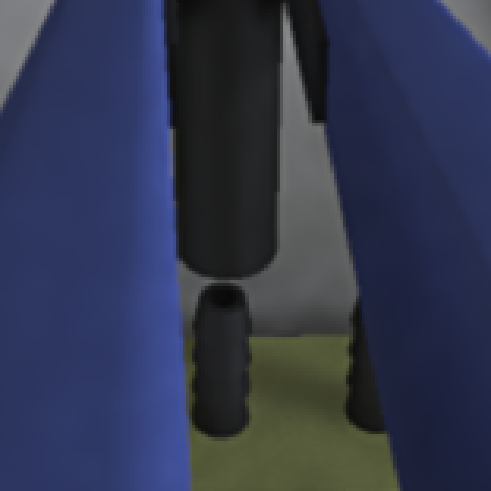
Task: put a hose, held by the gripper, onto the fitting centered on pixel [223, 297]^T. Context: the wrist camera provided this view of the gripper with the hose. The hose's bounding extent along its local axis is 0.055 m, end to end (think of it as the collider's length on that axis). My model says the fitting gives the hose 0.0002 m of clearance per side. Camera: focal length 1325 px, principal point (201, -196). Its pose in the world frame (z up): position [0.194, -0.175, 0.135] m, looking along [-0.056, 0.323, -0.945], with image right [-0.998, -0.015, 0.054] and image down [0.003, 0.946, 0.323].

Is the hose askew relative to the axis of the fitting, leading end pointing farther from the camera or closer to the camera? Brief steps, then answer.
If it were straight, the hose would be seen about 53° from end-on
It's seen about 50° from end-on
Its rear end leans 53 - 50 = 3° closer to the camera, so its leading end points farther from the camera
Final answer: Farther
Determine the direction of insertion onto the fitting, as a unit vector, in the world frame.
[0.00, 1.00, 0.00]
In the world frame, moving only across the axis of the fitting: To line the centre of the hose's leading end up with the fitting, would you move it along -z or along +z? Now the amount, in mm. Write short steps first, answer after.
Move right ≈ -0.2 mm, along [-1.00, 0.00, 0.09]
Move farther from the camera ≈ 10.3 mm, along [-0.09, 0.00, -1.00]
z: -0.2 × 0.09 + 10.3 × -1.0 = -10.3 mm
Final answer: -z, 10.3 mm
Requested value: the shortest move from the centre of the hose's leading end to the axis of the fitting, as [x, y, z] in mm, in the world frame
[-0.7, 0.0, -10.3]
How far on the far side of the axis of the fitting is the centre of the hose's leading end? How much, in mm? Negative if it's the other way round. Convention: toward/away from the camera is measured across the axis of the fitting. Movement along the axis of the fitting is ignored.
-10.3
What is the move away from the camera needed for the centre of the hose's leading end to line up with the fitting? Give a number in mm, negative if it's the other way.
+10.3
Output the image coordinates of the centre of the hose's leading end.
(226, 246)
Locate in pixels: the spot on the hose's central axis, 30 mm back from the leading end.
(227, 33)
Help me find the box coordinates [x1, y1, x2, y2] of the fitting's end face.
[199, 281, 246, 313]
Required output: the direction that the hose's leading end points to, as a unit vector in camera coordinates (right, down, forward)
[0.00, 0.93, 0.36]
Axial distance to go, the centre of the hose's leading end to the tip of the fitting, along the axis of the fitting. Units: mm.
16.0 mm
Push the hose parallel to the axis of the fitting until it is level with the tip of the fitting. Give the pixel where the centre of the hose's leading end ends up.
(223, 352)
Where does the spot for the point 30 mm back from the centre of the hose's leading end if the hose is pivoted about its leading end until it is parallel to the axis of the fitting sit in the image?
(231, 27)
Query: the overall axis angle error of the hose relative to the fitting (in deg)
2 degrees
